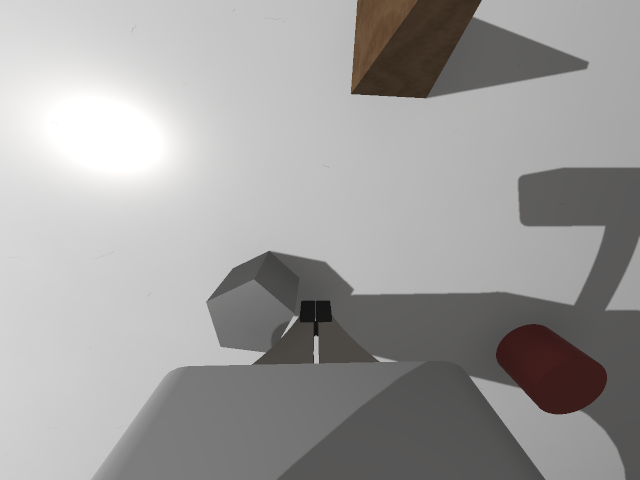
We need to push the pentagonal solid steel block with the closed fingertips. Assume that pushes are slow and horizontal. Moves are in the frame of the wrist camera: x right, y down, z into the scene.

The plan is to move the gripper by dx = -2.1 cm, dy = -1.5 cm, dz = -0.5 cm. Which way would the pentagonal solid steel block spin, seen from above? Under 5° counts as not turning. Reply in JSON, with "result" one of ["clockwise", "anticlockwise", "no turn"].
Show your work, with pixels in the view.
The push goes from (315, 304) to (285, 285).
In the view, it goes mostly left.
The center of mass is at (258, 298). Projected to the push's height, it's at (263, 287).
The push's line passes above the center of mass.
Pushing left, above the center of mass, turns it counterclockwise.
Answer: {"result": "anticlockwise"}

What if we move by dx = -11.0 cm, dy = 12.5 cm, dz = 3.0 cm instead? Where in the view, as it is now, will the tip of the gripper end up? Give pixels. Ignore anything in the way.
(186, 443)
